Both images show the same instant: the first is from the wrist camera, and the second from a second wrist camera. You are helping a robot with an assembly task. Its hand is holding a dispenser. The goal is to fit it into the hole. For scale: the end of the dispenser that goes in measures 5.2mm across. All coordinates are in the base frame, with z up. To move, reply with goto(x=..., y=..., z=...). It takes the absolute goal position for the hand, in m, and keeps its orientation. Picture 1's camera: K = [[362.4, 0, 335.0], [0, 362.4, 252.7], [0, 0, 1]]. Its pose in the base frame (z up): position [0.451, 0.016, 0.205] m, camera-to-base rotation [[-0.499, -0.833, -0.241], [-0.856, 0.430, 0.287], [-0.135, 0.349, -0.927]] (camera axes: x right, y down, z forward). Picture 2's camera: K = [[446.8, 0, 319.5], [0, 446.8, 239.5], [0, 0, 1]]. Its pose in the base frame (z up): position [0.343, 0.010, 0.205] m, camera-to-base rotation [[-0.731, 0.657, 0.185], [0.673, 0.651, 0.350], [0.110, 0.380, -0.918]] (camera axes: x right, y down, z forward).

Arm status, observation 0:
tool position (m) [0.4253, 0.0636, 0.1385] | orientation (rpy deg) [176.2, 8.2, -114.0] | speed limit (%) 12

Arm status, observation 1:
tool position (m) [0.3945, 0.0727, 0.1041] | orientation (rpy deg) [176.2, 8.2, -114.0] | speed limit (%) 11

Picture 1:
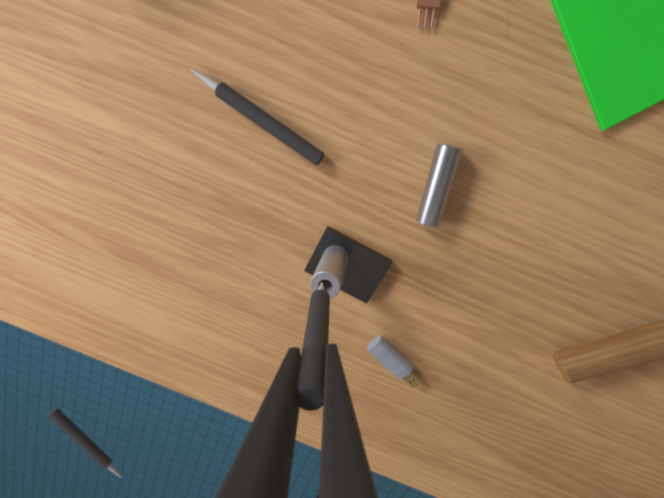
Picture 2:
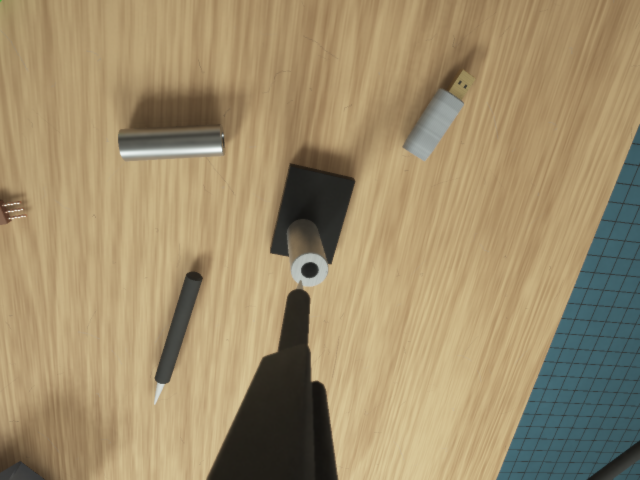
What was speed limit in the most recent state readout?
11%
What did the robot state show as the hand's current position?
[0.3945, 0.0727, 0.1041]
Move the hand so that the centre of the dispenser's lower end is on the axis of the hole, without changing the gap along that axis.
goto(x=0.3901, y=0.0747, z=0.1041)
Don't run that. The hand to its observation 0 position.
goto(x=0.4253, y=0.0636, z=0.1385)
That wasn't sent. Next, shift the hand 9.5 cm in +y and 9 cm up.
goto(x=0.3945, y=0.1677, z=0.1941)
